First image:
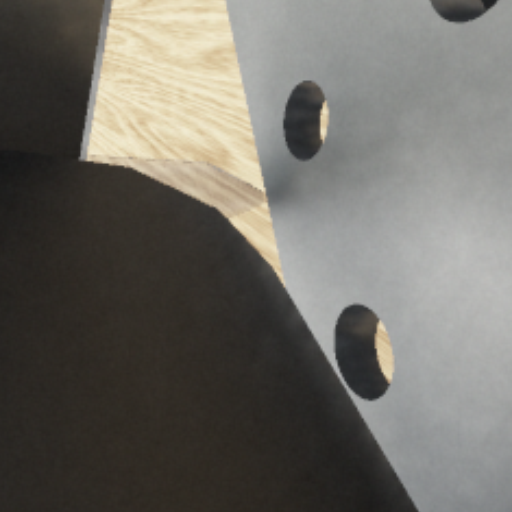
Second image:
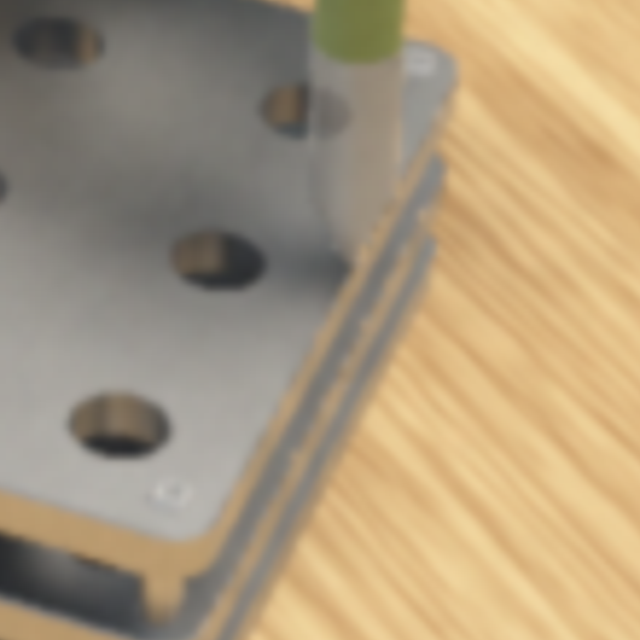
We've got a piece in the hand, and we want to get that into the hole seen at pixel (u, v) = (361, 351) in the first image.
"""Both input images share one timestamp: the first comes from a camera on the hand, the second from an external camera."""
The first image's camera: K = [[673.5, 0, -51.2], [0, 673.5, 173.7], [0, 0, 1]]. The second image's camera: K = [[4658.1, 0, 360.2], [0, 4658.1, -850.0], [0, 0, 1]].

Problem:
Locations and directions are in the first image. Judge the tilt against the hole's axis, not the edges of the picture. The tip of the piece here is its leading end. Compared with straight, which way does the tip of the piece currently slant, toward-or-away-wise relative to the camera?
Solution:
Away from the camera
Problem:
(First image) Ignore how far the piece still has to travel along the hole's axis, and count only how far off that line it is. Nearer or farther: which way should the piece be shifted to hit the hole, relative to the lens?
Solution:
Nearer
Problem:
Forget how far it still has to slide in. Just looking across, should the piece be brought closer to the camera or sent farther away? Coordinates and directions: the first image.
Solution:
closer
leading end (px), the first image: [259, 197]
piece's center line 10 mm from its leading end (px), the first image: [198, 194]
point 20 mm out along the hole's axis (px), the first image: [198, 350]
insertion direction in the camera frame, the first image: [1.00, 0.01, 0.02]
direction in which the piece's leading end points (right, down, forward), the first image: [0.99, 0.06, 0.09]
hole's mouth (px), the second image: [305, 112]
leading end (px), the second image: [351, 256]
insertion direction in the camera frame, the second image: [-0.11, 0.91, 0.39]
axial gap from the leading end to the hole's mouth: 1 mm
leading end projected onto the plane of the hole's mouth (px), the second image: [350, 265]
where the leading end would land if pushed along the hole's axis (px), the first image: [267, 198]
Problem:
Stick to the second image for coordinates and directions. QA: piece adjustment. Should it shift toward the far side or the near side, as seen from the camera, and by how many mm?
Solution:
Far side, 29 mm
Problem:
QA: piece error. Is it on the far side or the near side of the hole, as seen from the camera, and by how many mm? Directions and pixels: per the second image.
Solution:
Near side, 29 mm
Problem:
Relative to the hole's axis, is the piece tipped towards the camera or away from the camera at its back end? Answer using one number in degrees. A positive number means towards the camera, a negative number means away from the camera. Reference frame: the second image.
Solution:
0
